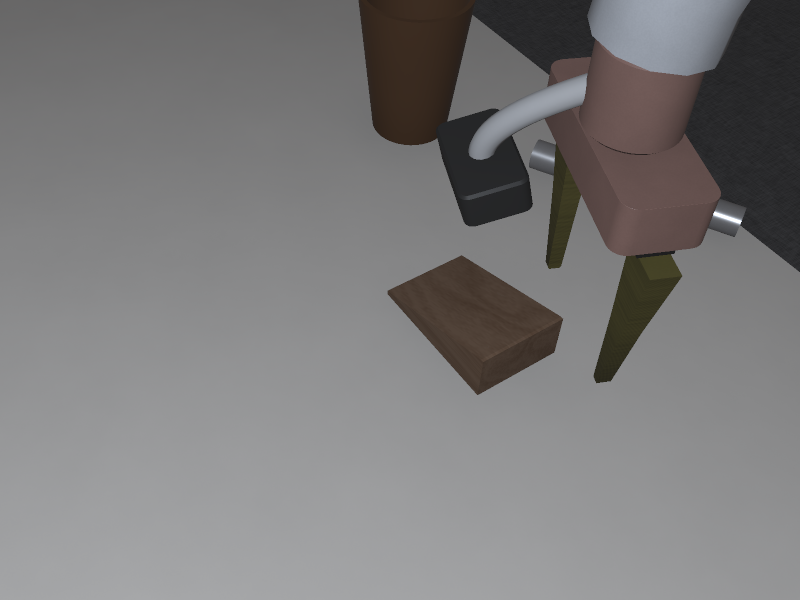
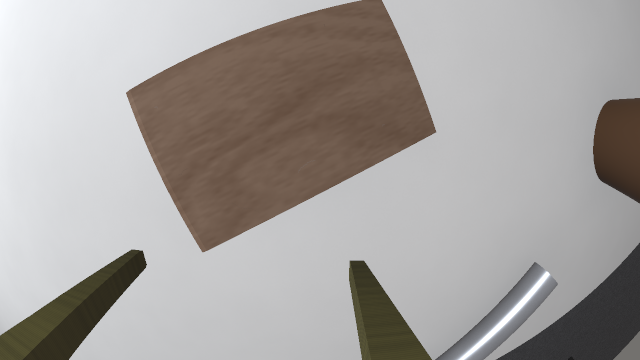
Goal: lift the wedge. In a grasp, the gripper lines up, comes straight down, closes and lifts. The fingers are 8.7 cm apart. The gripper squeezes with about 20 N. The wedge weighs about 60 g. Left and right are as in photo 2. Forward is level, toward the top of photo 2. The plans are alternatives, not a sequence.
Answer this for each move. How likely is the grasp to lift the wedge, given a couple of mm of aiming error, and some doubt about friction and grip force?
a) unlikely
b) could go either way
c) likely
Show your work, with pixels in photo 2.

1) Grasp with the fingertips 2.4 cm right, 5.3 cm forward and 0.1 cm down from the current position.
Open fingertips: [172, 130] and [422, 126]
Their height above the table: 1.9 cm
Way in: a finger hits the wedge at [152, 144].
Answer: a

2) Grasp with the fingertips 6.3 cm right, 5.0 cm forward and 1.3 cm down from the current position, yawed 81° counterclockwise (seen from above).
Open fingertips: [378, 236] and [418, 23]
Their height above the table: 0.8 cm
Way in: clear.
The fingers overlap it by 0.3 cm from their tips.
They meet a corner or a slope.
That's too steep for friction to hold.
Answer: a
